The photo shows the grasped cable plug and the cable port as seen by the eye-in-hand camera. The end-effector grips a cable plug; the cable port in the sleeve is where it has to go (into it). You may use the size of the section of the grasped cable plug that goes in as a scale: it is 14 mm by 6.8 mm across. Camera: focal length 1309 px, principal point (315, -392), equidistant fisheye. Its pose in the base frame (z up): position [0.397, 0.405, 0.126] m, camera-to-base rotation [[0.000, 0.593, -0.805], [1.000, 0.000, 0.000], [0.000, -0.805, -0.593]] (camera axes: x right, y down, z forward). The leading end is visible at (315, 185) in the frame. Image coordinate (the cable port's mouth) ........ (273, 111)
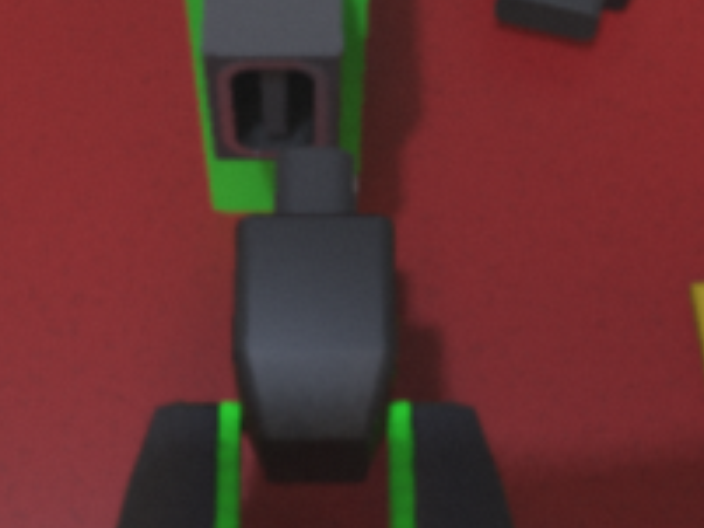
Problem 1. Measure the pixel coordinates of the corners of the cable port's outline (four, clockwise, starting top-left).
(228, 67), (315, 67), (315, 151), (236, 150)

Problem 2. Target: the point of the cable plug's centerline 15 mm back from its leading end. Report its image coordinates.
(315, 340)

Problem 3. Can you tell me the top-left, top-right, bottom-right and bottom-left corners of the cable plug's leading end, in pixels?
(274, 145), (356, 145), (352, 219), (278, 219)

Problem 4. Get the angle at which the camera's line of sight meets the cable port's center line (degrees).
58

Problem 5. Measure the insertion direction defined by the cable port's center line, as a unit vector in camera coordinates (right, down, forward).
[0.00, -0.59, 0.81]

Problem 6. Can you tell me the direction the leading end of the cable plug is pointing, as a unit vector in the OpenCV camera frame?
[0.00, -0.59, 0.81]

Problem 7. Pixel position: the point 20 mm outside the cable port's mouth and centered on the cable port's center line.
(269, 313)

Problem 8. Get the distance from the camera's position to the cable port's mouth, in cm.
12.0 cm

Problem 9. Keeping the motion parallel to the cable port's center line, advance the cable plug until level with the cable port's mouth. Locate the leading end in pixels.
(315, 119)

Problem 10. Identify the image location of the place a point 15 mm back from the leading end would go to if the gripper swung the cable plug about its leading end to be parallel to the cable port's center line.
(315, 340)

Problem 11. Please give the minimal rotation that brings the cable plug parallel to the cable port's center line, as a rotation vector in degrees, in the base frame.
[0, 0, 0]

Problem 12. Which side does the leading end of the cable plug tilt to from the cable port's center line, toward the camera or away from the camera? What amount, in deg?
0 degrees

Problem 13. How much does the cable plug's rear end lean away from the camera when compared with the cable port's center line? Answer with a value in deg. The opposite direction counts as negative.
0

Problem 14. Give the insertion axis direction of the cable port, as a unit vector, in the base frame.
[-1.00, 0.00, 0.00]

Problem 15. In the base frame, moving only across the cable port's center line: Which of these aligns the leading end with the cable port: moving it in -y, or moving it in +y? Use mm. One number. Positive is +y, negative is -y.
-3.7

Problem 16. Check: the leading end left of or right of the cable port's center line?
right

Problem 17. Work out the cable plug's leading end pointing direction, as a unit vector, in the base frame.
[-1.00, 0.00, 0.00]

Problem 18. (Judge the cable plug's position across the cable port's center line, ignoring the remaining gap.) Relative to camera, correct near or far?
Near

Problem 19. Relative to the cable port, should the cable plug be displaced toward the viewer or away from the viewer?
Toward the viewer
